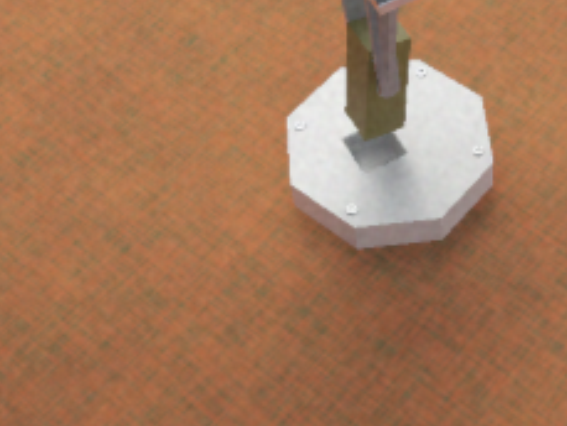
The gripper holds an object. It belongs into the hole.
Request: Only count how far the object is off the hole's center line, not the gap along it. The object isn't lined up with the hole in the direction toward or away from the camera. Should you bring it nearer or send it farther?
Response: Nearer

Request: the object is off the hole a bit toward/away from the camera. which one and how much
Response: away, 6.0 mm

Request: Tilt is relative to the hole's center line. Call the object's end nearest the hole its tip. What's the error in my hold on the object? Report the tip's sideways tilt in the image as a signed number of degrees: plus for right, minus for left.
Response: -6°

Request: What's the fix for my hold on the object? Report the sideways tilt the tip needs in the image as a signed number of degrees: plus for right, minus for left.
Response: 6°
